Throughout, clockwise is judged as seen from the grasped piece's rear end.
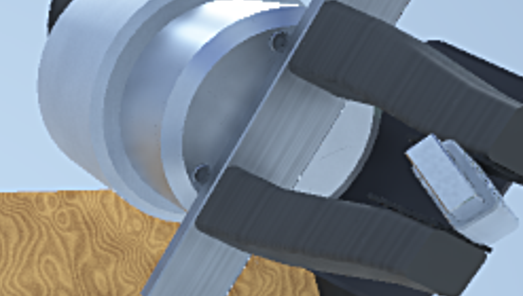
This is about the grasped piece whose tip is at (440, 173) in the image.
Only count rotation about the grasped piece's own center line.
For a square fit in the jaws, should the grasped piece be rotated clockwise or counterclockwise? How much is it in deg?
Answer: clockwise, 26.2 degrees
